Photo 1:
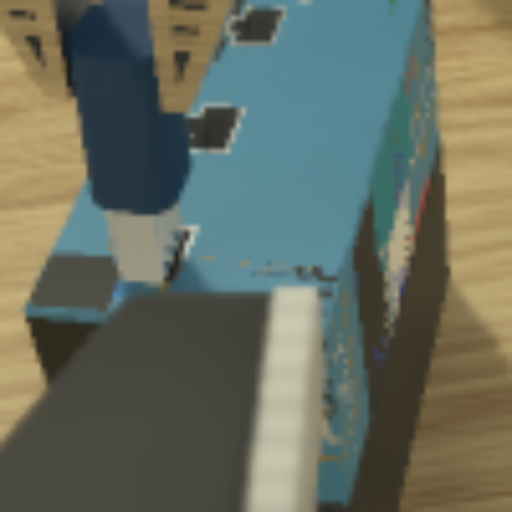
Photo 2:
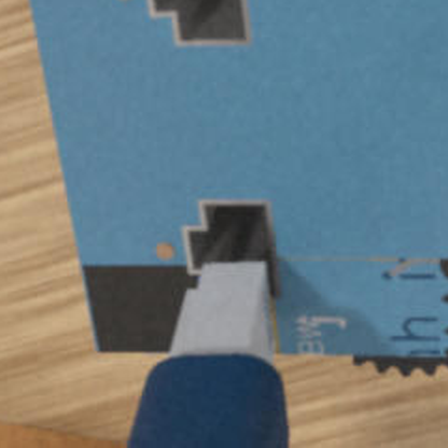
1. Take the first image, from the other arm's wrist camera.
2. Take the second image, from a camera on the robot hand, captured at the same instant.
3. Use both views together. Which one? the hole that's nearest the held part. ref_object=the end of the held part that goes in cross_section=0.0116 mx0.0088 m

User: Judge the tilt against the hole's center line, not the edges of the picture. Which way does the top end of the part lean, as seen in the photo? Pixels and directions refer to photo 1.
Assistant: Right

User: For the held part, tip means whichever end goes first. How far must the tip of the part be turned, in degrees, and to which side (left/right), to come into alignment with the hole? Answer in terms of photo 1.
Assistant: 3 degrees, right

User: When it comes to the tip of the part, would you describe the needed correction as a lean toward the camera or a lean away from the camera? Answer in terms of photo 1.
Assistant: Toward

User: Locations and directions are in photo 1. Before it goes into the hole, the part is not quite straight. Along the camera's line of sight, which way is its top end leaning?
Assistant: Toward the camera

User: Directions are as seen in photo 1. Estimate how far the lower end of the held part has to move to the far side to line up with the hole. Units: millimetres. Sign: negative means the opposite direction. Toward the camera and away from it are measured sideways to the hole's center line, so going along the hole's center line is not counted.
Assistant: 5

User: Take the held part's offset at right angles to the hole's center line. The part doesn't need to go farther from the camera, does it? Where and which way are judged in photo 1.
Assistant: Yes, it does.
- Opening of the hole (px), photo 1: (163, 251)
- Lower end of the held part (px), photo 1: (152, 257)
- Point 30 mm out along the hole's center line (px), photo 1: (131, 97)
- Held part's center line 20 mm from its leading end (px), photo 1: (138, 157)
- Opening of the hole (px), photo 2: (240, 249)
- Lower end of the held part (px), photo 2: (240, 304)
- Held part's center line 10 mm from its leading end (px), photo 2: (226, 370)
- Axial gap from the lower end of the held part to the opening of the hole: 3 mm
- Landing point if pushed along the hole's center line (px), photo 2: (246, 286)
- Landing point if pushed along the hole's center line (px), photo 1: (155, 272)

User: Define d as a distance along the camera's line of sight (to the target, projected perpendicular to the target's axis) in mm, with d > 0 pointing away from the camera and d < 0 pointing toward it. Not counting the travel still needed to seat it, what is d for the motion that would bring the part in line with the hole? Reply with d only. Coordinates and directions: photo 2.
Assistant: -5

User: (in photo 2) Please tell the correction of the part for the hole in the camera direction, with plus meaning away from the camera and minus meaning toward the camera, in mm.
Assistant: -5 mm
